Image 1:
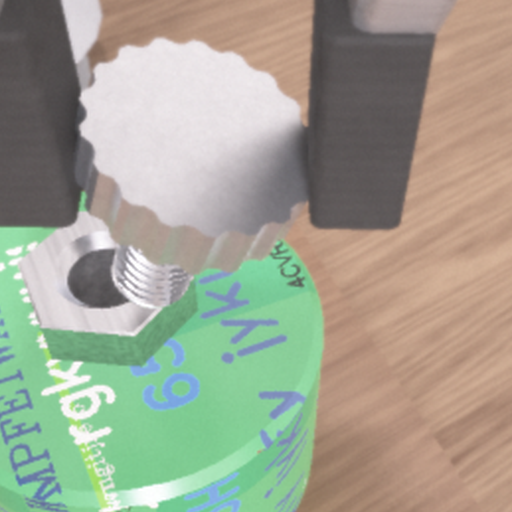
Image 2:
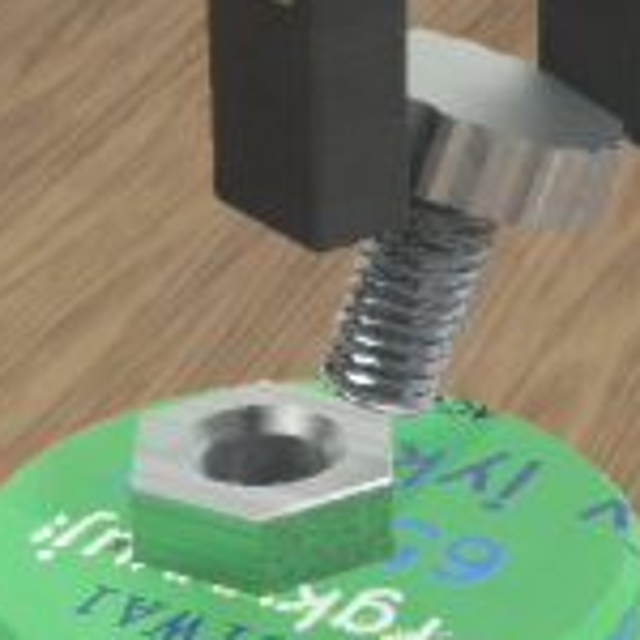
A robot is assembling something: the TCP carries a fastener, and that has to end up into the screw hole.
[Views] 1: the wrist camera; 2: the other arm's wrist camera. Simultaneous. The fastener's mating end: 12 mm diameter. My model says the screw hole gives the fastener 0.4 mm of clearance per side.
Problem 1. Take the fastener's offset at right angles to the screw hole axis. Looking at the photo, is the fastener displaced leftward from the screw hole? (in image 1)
No

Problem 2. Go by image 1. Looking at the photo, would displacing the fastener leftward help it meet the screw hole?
Yes

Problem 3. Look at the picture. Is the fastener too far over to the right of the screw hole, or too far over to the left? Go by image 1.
right

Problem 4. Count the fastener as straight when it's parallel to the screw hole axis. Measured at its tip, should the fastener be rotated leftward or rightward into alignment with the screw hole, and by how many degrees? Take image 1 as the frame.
Rightward, 16°

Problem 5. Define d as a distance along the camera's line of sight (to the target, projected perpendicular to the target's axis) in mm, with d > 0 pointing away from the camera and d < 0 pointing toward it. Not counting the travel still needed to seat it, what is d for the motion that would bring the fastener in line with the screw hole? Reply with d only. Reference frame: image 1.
8.7

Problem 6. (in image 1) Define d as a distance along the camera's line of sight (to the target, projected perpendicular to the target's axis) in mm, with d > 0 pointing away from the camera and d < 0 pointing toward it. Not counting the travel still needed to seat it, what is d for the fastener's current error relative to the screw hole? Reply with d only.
-8.7

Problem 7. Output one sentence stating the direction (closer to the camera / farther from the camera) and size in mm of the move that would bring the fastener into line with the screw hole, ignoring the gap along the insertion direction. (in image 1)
Move it 8.7 mm farther from the camera.

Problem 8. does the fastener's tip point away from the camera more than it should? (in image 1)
yes

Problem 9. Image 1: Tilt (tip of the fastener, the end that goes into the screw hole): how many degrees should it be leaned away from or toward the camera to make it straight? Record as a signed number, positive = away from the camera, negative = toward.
-13°
